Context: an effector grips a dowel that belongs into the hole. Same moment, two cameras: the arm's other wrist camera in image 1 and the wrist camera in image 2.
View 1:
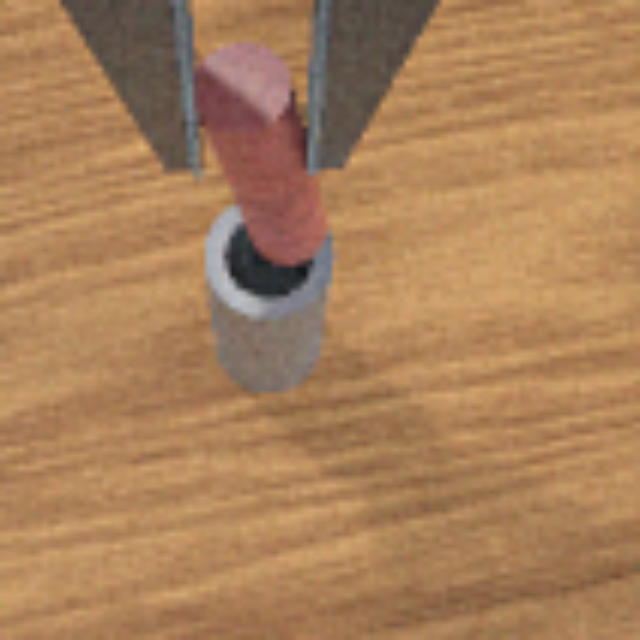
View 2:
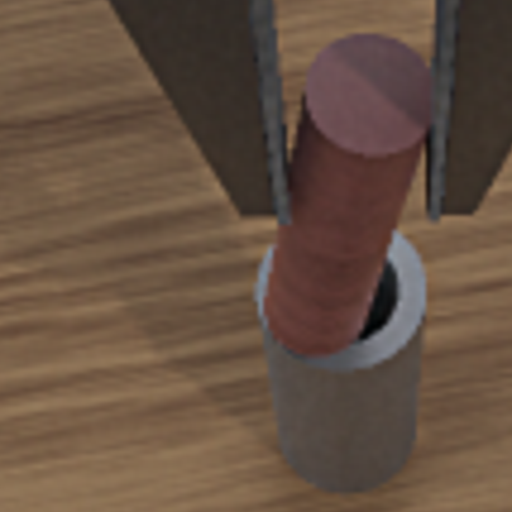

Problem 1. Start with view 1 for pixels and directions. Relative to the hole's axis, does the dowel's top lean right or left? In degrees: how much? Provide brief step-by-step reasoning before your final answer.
Bottom at (288, 227)
30 mm back along its center line: (250, 115)
If it were straight, that would be at (294, 113)
The difference has a component of 44.1 px left
At about 11.62 px/mm, that's 44.1 / 11.62 = 3.8 mm
Its top leans asin(3.8 / 30) = 7° that way, so its bottom points right
Answer: 7° left
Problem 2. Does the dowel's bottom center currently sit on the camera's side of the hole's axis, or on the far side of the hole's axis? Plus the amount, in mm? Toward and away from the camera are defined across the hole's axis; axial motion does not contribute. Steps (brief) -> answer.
View 1: bottom at (288, 227), hole at (268, 256)
View 2: bottom at (315, 308), hole at (341, 290)
Let g be the gap along the axis, d the offset away from view 1's camera, and s the offset to the right in view 1
s ≈ 2.0 mm
In view 1 it looks 3.1 mm out along the axis: 0.31 g + 0.95 d - 0.02 s = 3.1
In view 2 it looks -1.4 mm out along the axis: 0.38 g - 0.92 d + 0.07 s = -1.4
Solving: g = 2.2 mm, d = 2.6 mm
Answer: 2.6 mm to the far side
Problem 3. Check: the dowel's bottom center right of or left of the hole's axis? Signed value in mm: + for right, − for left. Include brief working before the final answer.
Bottom at (288, 227), hole at (268, 256)
Gap along the axis ≈ 2.3 mm
Pushed straight in, it lands at (288, 234)
Its miss has a component of 18.6 px right
Scale that way ≈ 9.34 px/mm
Offset = 18.6 / 9.34 = 2.0 mm
Answer: 2.0
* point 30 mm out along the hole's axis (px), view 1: (270, 149)
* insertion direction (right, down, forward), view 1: [0.00, 0.19, 0.98]
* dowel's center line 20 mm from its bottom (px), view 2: (343, 202)
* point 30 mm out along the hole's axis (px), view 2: (334, 117)
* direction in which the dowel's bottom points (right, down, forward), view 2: [-0.13, 0.24, 0.96]
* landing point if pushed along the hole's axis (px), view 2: (315, 318)
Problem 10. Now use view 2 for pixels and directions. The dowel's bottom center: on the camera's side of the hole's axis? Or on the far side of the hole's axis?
camera's side
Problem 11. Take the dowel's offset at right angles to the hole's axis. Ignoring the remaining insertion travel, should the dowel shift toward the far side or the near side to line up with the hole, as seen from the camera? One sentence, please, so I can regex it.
It should shift toward the far side.
